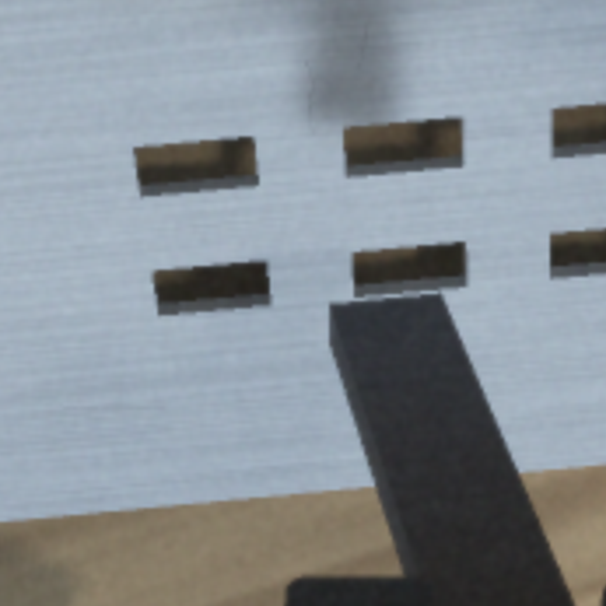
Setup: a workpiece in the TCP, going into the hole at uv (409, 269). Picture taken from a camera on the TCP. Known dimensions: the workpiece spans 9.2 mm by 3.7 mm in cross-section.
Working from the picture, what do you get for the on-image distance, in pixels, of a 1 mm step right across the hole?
10.9
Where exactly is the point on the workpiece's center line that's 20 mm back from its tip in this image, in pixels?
(439, 463)
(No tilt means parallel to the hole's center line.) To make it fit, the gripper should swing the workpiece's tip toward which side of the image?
Right
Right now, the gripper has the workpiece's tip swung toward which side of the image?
Left
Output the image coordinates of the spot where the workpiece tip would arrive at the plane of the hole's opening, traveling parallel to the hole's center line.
(365, 204)
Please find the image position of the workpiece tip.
(383, 314)
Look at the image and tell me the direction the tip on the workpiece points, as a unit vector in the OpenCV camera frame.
[-0.18, -0.60, 0.78]
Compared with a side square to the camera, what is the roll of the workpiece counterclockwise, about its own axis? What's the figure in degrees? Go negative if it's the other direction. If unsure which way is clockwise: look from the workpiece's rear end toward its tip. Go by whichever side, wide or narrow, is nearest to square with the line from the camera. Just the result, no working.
-18
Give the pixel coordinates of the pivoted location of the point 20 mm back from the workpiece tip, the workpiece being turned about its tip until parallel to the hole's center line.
(409, 467)
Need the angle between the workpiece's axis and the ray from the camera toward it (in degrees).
35
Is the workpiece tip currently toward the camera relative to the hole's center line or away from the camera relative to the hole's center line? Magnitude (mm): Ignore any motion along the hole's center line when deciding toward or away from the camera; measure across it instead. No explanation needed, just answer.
8 mm toward
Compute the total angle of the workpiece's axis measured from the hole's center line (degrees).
6
